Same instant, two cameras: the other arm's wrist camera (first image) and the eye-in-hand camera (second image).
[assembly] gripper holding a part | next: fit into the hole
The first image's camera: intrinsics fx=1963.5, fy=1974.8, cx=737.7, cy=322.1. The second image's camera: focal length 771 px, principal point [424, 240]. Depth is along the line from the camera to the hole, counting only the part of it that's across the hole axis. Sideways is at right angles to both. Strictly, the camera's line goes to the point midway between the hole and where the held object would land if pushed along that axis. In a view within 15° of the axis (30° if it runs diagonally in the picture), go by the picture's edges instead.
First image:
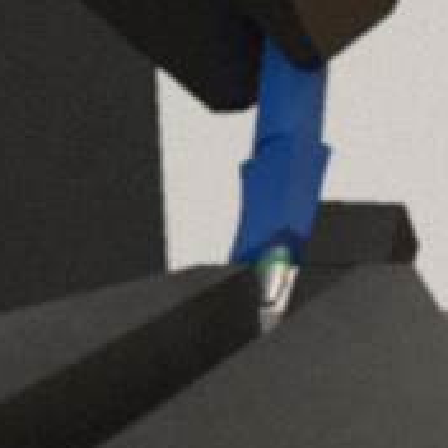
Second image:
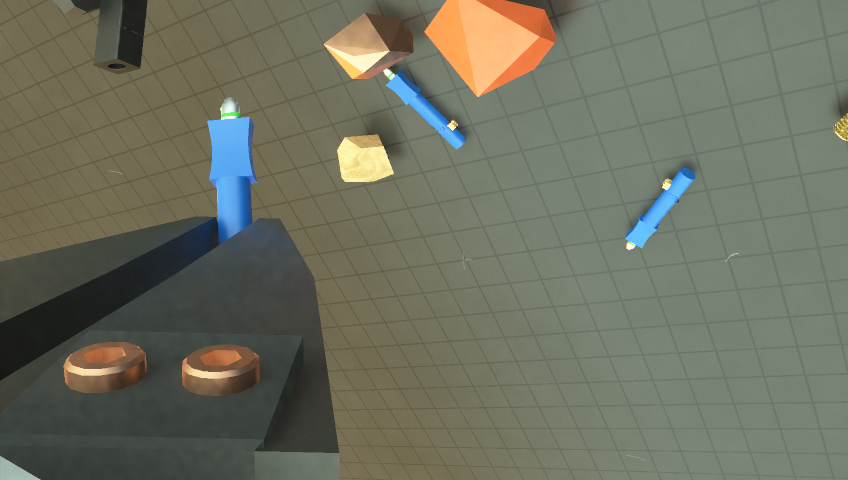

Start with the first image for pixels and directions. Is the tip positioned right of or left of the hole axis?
Left
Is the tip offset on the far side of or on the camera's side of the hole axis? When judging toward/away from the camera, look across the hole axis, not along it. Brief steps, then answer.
The first image: tip at [268, 304], hole at [370, 224]
The second image: tip at [230, 98], hole at [116, 66]
Let g be the gap along the axis, d the offset away from the first image's camera, and s the offset to the right in the first image
s ≈ -6.1 mm
In the first image it looks -9.8 mm out along the axis: 0.8 g - 0.6 d - 0.01 s = -9.8
In the second image it looks 22.1 mm across the axis (right is positive): 0.99 d - 0.14 s = 22.1
Solving: g = 3.8 mm, d = 21.5 mm
Final answer: Far side
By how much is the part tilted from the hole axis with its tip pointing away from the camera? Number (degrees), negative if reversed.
-4
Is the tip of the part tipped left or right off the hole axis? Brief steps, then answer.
Tip at [268, 304]
30 mm back along its center line: [295, 69]
If it were straight, that would be at [349, 69]
The difference has a component of 51.1 px left
At about 10.15 px/mm, that's 51.1 / 10.15 = 5.0 mm
Its tail end leans asin(5.0 / 30) = 10° that way, so its tip points right
Final answer: Right
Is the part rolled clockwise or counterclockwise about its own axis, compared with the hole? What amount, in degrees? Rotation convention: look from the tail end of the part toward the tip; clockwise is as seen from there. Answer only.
33° clockwise
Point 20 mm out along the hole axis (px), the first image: [423, 51]
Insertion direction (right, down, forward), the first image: [-0.13, 0.79, -0.59]
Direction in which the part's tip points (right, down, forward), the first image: [0.05, 0.80, -0.60]
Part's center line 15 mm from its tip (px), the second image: [232, 166]
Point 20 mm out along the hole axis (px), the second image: [106, 164]
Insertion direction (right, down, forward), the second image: [0.04, -0.99, 0.15]
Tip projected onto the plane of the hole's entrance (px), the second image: [231, 81]
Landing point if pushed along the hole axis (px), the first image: [258, 335]
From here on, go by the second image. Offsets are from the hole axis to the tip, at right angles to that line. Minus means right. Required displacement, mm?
22.2 mm
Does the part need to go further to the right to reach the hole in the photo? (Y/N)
N
